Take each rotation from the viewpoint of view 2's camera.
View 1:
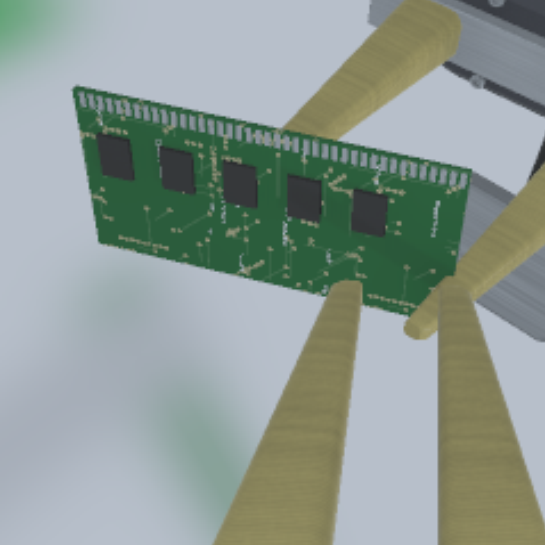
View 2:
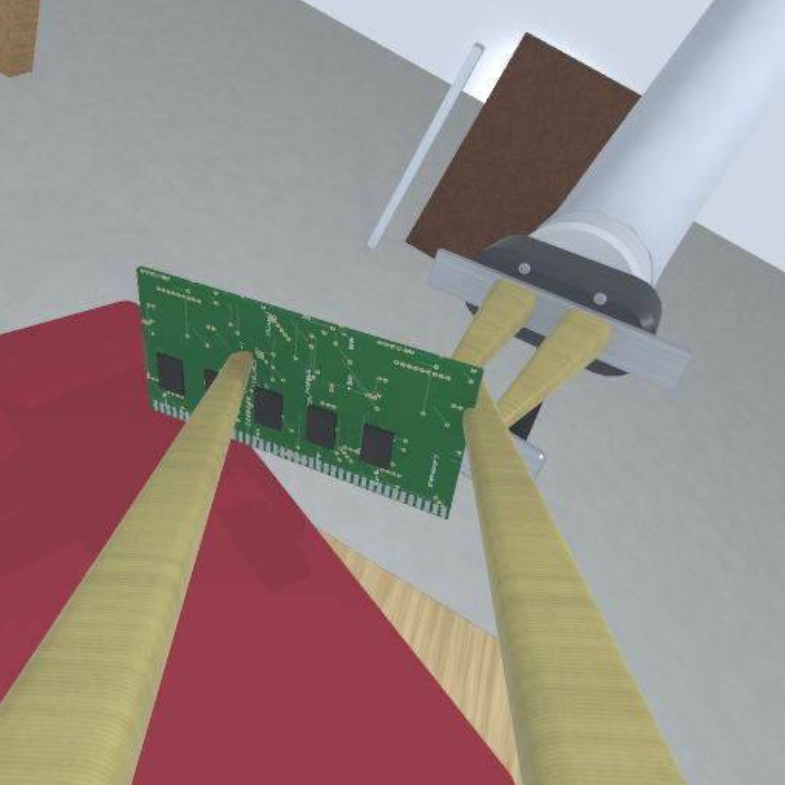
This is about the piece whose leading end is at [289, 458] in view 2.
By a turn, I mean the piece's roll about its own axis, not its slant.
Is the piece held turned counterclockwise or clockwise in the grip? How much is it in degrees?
Clockwise, 19.4°

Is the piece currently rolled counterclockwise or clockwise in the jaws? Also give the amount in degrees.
Clockwise, 19.4°
